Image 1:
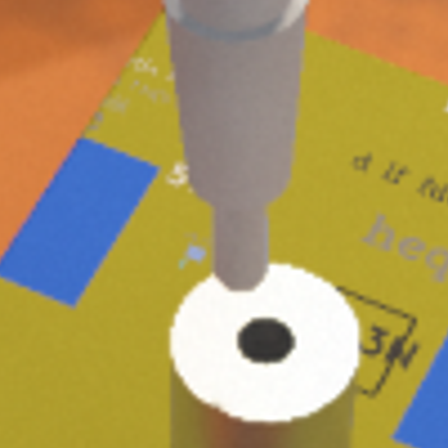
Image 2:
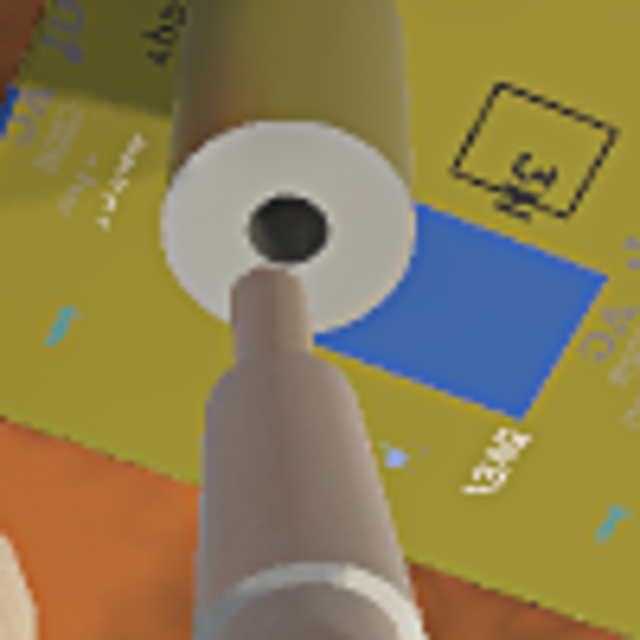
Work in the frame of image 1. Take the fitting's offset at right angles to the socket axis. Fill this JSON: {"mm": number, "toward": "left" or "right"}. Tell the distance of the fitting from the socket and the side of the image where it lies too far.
{"mm": 2.6, "toward": "left"}
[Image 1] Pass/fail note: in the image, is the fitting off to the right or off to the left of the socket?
Off to the left
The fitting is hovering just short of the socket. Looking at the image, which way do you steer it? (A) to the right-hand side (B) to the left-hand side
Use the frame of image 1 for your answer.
A
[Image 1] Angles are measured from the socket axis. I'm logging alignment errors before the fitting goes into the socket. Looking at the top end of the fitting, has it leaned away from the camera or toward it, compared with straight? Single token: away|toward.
away
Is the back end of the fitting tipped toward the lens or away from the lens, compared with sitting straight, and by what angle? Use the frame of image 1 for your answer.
Away from the lens, 5°
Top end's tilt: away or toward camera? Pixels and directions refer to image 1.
away
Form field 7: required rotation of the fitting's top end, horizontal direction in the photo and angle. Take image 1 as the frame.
Right, 2°
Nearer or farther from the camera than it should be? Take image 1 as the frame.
nearer
